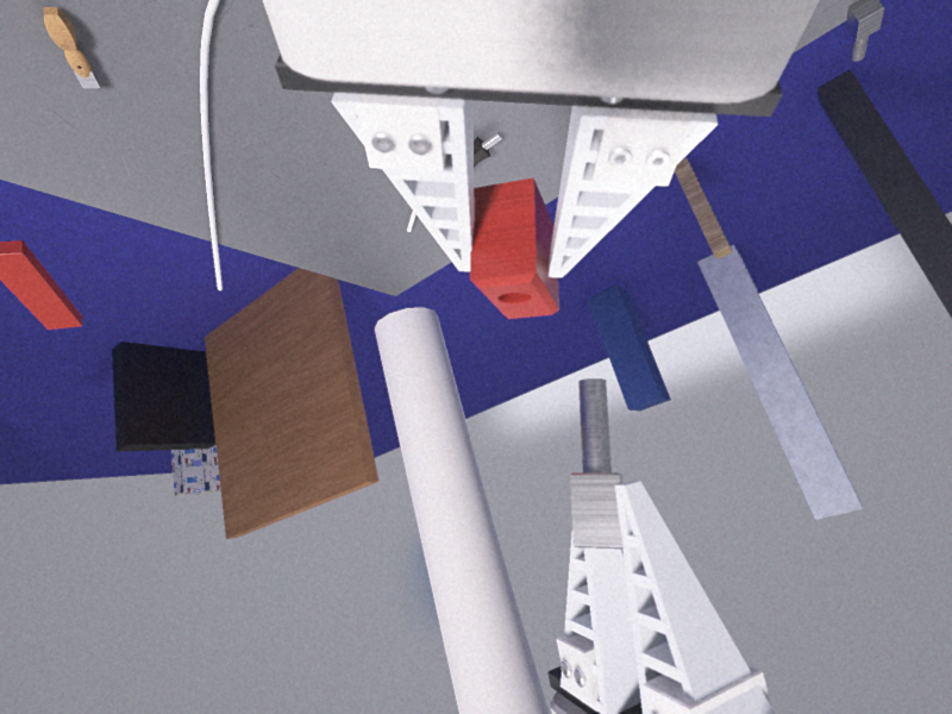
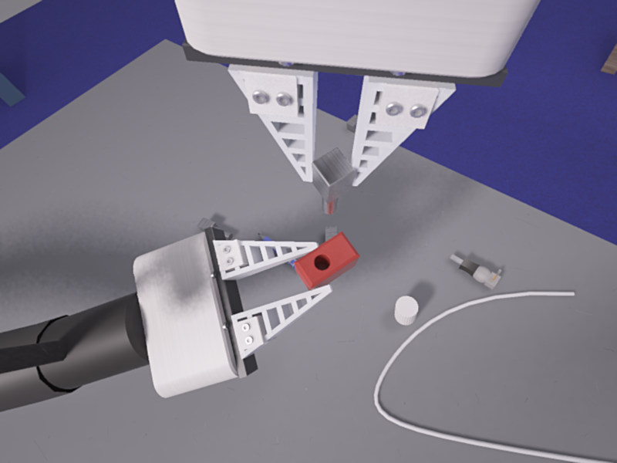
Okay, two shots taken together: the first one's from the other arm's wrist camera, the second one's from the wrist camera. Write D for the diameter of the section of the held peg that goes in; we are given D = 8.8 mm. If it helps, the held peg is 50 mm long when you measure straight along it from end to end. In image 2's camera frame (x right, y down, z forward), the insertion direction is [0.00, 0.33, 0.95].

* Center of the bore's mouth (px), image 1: (514, 298)
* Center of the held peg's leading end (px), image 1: (592, 380)
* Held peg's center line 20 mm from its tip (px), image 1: (595, 444)
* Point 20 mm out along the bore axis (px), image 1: (515, 361)
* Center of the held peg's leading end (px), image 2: (329, 207)
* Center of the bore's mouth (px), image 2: (322, 262)
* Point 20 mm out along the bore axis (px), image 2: (323, 254)
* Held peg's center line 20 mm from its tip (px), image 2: (330, 193)
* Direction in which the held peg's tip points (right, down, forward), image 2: [0.00, 0.33, 0.95]
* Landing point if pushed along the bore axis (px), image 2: (327, 220)
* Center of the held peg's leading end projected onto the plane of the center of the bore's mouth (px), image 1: (588, 309)
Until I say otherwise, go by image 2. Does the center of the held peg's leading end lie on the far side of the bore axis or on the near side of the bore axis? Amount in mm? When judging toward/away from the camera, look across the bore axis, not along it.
27.3 mm to the far side
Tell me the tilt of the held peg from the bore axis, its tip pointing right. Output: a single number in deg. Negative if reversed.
0
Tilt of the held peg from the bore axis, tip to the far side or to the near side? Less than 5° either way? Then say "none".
none
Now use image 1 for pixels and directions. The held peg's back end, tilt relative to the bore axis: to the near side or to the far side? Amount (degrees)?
0°
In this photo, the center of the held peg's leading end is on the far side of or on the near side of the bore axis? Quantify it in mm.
14.1 mm to the far side
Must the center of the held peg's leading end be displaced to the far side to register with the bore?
No
